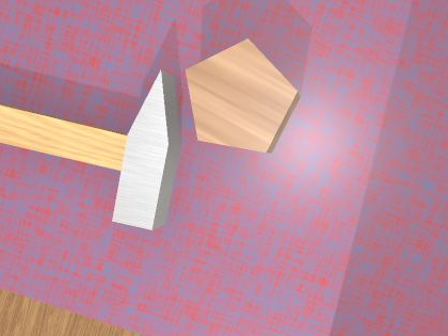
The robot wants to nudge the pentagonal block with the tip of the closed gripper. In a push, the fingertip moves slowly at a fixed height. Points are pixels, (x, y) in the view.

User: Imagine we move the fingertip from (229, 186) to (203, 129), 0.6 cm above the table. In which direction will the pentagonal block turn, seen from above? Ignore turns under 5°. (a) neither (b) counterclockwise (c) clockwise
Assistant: c

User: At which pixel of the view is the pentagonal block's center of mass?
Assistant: (243, 101)

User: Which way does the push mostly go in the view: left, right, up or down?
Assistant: up
